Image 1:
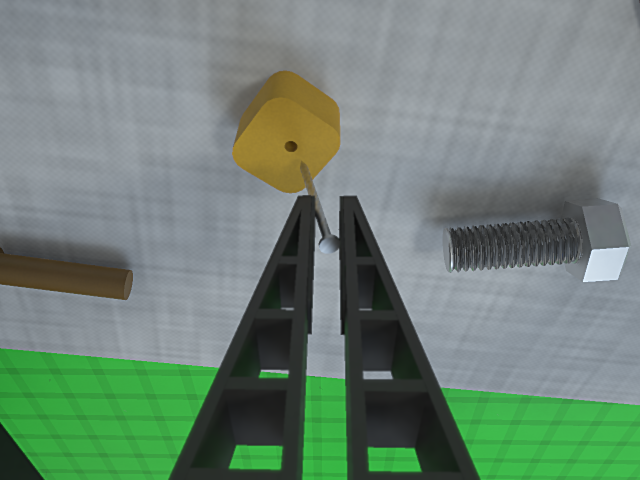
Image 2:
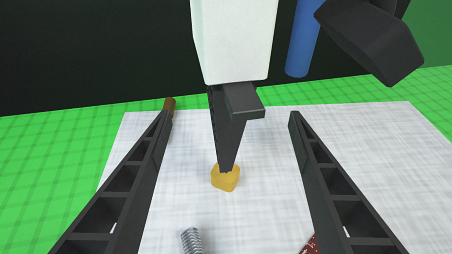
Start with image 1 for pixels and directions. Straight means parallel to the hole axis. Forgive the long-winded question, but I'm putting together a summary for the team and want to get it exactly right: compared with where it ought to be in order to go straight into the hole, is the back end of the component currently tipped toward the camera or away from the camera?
Toward
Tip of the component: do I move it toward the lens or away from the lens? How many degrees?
Toward the lens, 2°
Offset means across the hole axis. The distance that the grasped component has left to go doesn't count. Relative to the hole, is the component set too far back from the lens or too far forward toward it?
Too far back from the lens, 3.5 mm.
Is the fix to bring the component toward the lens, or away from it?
Toward the lens, 3.5 mm.
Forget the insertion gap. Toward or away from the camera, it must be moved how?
Toward the camera
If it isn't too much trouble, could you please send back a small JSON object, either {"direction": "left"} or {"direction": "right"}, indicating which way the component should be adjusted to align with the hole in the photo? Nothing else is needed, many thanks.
{"direction": "left"}
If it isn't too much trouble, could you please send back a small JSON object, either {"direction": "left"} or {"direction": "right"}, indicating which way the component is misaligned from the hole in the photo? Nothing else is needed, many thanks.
{"direction": "right"}
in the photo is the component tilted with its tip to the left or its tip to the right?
left
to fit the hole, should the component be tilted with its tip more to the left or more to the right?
right
